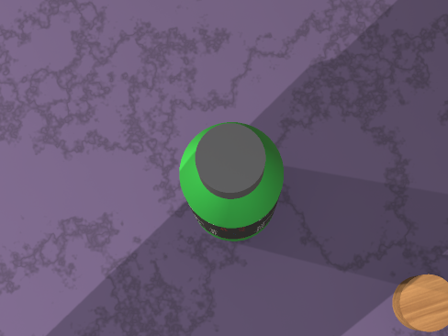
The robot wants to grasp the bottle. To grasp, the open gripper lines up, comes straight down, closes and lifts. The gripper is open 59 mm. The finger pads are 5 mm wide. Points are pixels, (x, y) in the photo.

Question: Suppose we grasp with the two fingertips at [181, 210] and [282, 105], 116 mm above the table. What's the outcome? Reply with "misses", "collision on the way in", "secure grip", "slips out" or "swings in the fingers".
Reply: secure grip
